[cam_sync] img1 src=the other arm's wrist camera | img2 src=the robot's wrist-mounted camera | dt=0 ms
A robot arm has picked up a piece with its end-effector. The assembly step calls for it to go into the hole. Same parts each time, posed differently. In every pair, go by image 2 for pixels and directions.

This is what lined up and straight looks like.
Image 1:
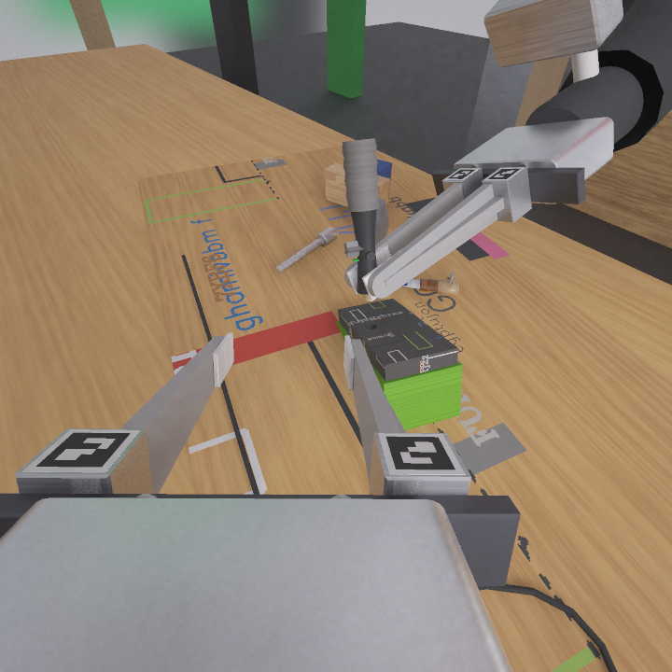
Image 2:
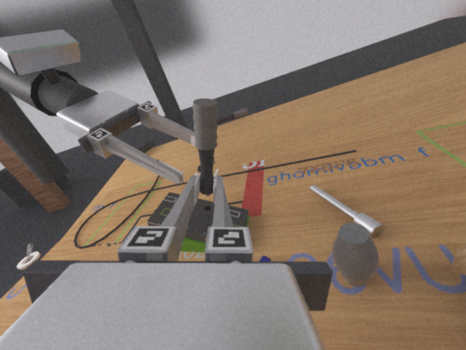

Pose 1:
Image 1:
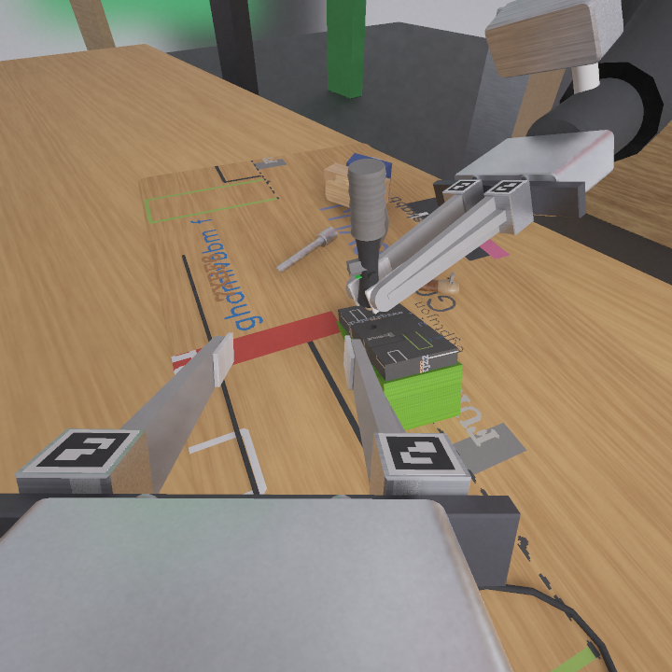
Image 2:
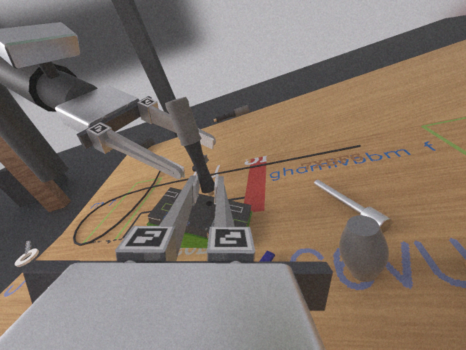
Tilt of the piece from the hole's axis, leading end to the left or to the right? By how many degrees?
17.3° right
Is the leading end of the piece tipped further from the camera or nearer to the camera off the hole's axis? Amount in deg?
11.9° nearer
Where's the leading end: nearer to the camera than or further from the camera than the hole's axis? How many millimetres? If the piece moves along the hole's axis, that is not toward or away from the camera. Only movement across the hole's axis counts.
1 mm nearer
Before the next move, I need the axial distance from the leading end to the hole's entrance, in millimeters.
11

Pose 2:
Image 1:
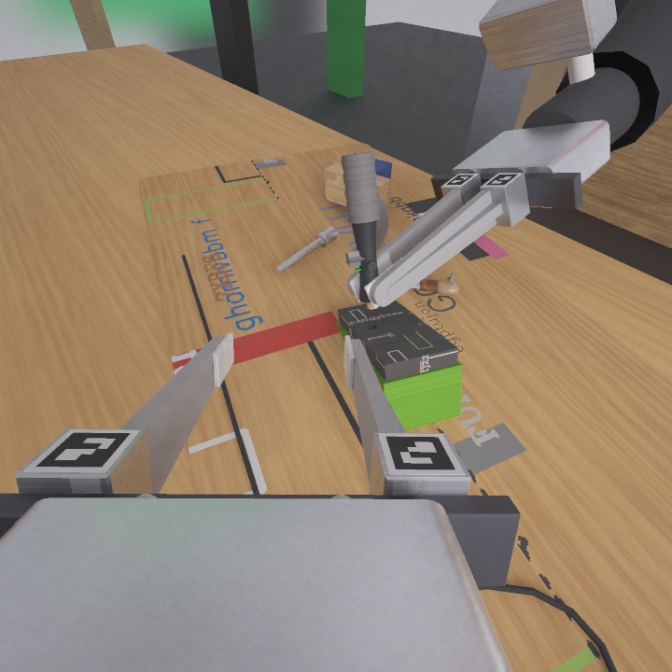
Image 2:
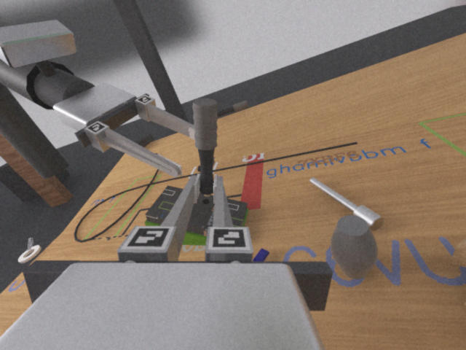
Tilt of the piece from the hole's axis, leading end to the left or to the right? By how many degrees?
0.6° left
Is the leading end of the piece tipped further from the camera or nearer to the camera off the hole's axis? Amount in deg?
1.5° nearer
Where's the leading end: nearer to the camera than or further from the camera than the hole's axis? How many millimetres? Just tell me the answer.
2 mm nearer
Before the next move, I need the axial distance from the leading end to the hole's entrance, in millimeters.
11

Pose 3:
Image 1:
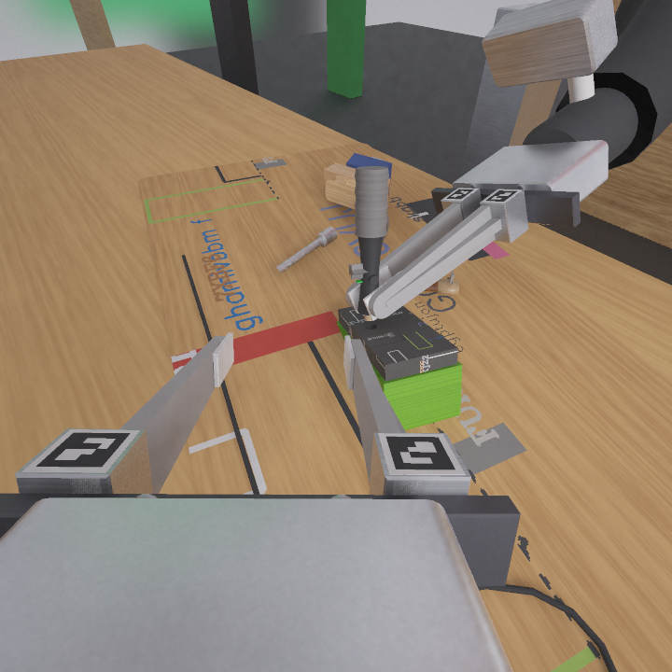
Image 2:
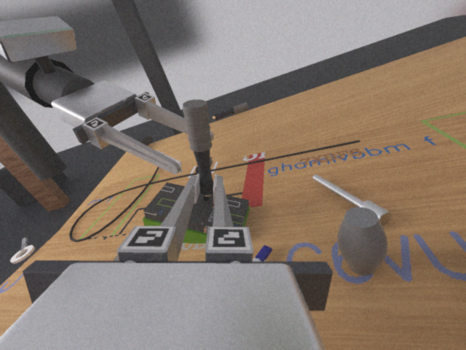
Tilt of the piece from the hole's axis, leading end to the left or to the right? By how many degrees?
5.4° right
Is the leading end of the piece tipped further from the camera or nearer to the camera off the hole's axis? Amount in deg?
1.5° further
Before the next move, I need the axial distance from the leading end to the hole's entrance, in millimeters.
4
